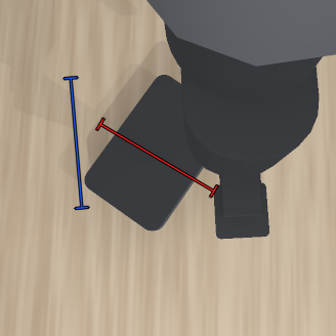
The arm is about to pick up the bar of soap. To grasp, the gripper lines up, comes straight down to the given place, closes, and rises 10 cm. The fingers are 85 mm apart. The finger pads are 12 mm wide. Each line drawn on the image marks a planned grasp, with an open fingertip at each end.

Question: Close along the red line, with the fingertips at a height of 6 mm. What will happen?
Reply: It's held firmly, and lifts cleanly.
